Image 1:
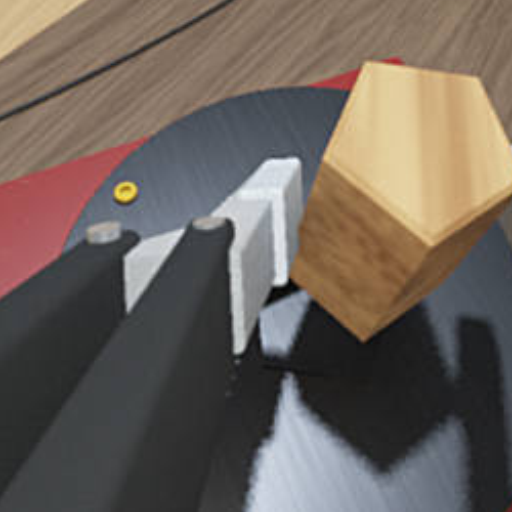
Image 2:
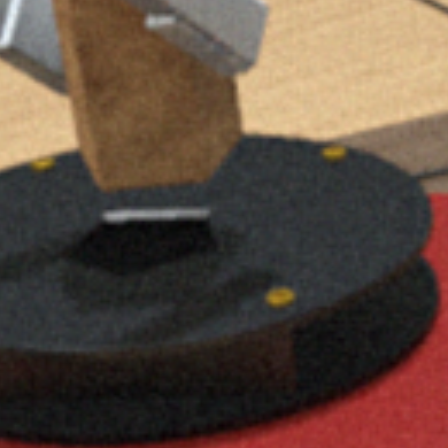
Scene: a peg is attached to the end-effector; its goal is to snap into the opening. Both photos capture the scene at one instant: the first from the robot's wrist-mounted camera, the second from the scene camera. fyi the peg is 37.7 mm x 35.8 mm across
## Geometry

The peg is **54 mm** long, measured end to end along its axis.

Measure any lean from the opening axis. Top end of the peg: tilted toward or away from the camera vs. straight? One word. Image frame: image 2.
toward
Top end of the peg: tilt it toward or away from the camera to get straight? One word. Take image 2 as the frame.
away
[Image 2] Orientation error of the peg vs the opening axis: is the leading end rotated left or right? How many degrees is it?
1° right
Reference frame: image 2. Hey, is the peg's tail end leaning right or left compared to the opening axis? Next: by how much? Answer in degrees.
1° left
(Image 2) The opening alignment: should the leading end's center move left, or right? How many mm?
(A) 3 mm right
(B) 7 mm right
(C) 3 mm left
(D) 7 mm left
D
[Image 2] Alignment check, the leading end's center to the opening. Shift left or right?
Left
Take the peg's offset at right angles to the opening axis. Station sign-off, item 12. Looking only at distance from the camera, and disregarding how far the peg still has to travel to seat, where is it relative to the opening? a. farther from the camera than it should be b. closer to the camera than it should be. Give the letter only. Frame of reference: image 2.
b
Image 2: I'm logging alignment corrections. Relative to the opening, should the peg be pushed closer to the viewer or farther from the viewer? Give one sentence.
It should be pushed farther from the viewer.
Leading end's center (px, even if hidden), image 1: (363, 253)
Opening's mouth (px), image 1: (325, 301)
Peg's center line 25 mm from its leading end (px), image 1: (389, 206)
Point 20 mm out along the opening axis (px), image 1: (337, 264)
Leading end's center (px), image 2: (160, 156)
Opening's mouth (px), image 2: (142, 239)
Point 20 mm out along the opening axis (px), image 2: (130, 158)
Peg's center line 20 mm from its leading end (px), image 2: (146, 76)
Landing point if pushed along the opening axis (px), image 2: (171, 239)
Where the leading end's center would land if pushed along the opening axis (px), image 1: (350, 291)
